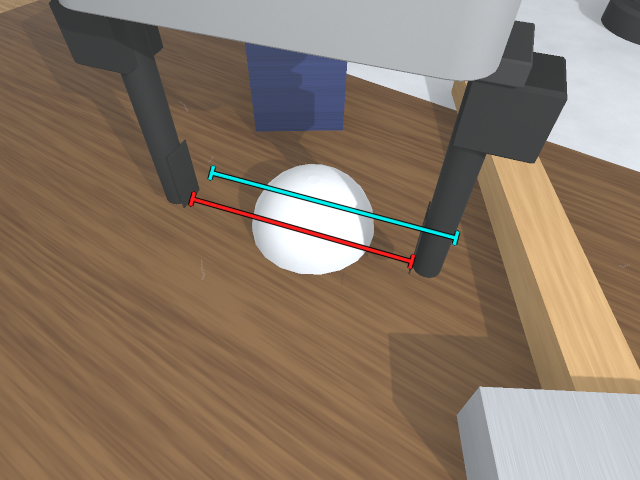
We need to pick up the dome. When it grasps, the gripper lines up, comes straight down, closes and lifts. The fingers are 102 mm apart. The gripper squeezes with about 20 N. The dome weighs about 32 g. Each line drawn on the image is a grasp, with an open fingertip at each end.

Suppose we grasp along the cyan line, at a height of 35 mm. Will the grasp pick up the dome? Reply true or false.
false
